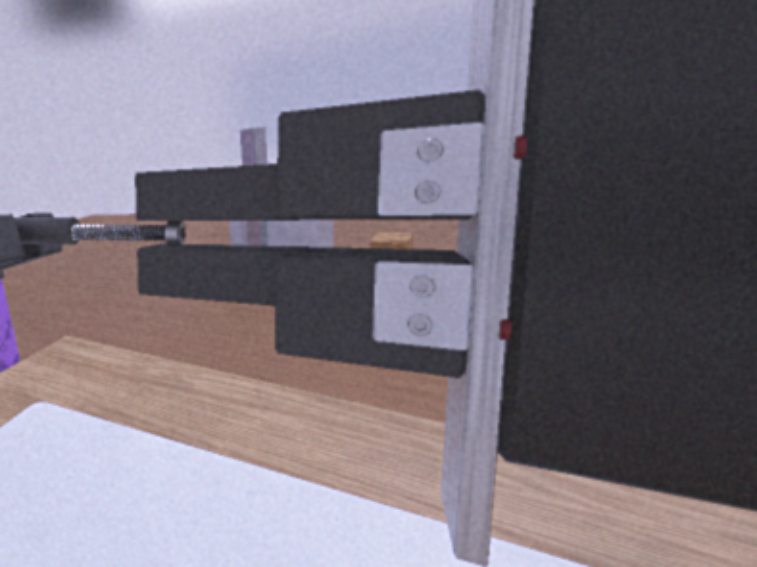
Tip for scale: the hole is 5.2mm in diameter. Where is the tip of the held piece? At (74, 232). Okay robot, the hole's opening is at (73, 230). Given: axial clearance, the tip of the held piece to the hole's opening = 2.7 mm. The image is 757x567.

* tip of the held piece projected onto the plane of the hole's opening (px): (67, 232)
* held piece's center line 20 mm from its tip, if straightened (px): (133, 232)
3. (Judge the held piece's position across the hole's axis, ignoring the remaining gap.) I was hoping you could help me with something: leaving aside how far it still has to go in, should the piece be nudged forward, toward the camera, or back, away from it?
back
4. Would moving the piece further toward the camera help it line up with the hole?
No
